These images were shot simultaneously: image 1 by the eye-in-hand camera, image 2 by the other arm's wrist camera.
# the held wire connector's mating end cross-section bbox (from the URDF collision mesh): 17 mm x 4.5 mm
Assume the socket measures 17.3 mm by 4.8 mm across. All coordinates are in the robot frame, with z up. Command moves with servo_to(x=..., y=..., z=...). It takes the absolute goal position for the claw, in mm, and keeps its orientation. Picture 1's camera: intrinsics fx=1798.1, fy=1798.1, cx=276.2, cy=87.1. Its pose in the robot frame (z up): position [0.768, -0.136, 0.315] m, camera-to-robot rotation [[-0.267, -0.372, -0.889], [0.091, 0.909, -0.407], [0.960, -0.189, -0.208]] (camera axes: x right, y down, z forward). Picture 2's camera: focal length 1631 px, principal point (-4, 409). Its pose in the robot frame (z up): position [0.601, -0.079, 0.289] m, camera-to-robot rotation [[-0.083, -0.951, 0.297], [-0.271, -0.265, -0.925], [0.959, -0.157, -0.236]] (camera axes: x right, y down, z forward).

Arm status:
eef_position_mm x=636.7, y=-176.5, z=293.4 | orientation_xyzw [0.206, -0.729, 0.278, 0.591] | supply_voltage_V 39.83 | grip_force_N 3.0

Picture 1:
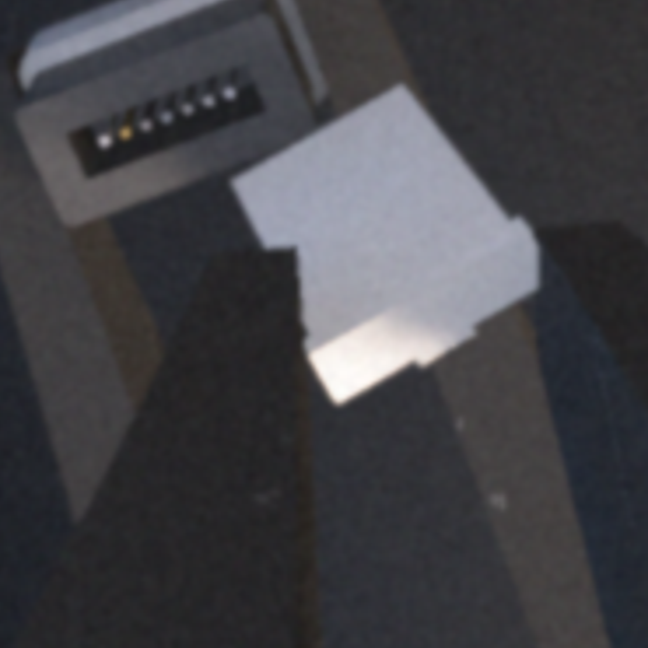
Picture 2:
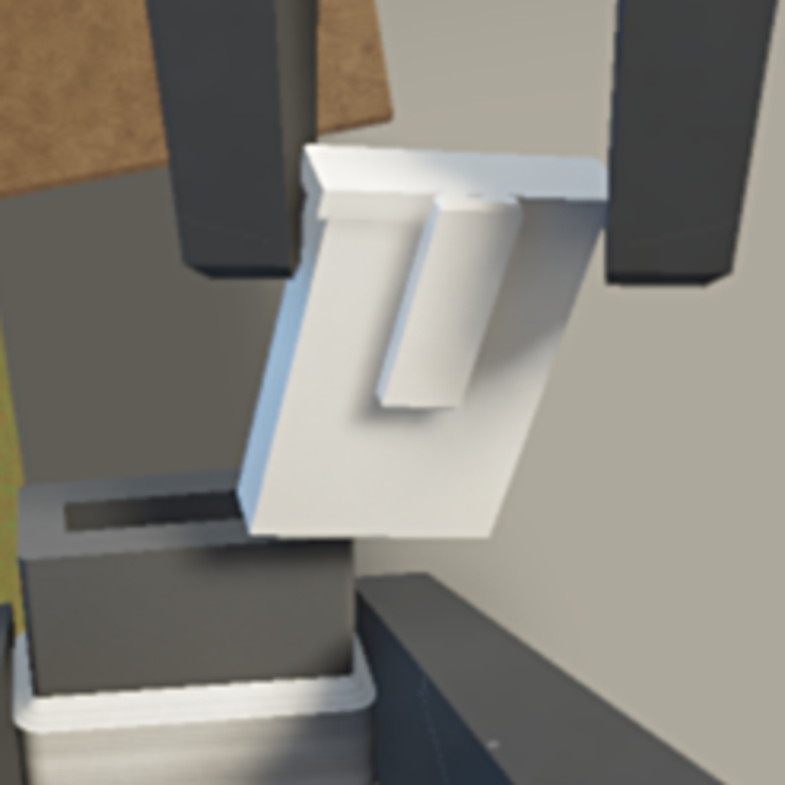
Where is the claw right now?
x=636.7, y=-176.5, z=293.4
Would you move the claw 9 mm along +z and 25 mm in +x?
servo_to(x=661.7, y=-176.5, z=302.4)
